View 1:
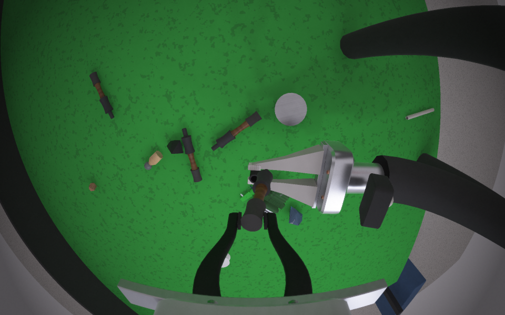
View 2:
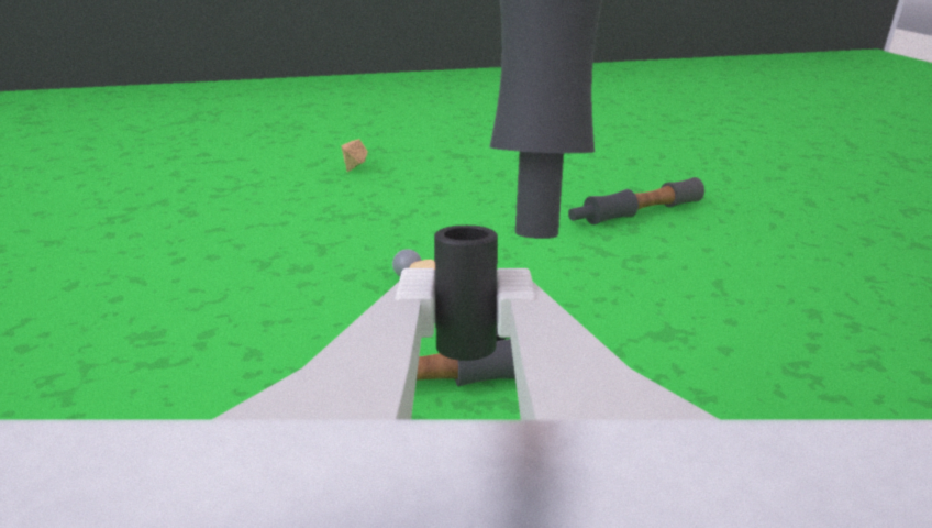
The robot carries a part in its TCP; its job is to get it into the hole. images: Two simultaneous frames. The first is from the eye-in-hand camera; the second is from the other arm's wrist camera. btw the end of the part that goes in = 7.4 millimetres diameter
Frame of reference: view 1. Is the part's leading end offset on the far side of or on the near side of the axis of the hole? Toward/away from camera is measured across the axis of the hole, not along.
Near side
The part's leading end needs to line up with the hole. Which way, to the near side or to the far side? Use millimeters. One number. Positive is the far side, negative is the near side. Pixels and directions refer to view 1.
11.8
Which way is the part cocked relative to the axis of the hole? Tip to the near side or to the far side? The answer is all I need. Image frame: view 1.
Far side
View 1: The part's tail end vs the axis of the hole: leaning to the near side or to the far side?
Near side
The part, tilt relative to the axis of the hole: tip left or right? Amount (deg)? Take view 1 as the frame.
Right, 7°
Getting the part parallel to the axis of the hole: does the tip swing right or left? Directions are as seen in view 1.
Left
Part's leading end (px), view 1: (266, 171)
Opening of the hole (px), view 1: (254, 179)
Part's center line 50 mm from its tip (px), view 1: (260, 193)
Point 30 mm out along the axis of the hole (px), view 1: (253, 192)
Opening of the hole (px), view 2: (465, 233)
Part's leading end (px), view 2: (536, 234)
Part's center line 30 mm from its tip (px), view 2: (547, 50)
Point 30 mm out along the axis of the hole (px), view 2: (466, 69)
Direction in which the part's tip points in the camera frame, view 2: [-0.04, 0.97, 0.23]
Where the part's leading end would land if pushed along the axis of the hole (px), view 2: (535, 256)
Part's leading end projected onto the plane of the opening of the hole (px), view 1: (266, 170)
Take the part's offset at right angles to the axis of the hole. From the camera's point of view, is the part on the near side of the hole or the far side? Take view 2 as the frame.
The near side.
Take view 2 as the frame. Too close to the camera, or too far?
Too close.
